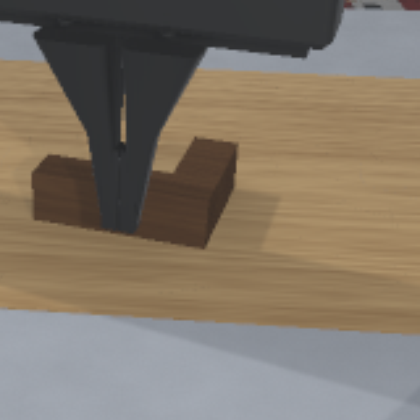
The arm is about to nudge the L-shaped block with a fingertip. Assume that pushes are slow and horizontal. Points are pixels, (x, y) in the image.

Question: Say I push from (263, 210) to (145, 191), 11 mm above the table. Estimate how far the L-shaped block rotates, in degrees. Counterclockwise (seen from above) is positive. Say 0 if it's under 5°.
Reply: 0
